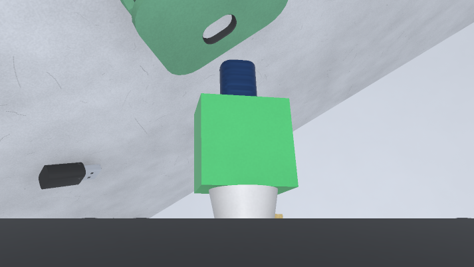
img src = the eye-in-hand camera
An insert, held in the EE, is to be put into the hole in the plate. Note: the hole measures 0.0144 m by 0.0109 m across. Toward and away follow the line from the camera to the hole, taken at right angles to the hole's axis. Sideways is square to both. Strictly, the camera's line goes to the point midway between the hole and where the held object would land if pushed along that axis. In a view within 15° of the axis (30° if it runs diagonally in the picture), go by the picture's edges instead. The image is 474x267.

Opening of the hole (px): (219, 29)
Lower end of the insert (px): (237, 66)
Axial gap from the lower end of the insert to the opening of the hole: 13 mm
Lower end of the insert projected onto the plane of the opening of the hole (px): (221, 43)
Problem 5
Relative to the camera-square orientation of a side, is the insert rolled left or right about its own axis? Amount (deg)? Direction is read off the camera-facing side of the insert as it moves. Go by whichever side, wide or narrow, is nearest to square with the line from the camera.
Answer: Right, 16°
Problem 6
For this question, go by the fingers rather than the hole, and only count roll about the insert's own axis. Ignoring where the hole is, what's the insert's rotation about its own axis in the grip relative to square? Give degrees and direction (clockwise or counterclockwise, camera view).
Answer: 7° clockwise
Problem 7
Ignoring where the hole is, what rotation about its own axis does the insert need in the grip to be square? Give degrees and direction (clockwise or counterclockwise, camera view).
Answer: 7° counterclockwise
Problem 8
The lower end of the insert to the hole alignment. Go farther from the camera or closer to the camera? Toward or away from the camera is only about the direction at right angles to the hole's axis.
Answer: Closer
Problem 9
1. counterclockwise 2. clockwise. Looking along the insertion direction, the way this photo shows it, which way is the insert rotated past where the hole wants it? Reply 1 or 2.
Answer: 2
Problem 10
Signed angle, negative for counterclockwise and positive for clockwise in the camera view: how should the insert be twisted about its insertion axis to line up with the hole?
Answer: -25°
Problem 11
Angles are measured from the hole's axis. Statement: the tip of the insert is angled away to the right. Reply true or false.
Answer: true
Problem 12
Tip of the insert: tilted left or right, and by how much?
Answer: Right by 27°
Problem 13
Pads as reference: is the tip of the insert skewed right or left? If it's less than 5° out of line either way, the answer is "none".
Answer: none
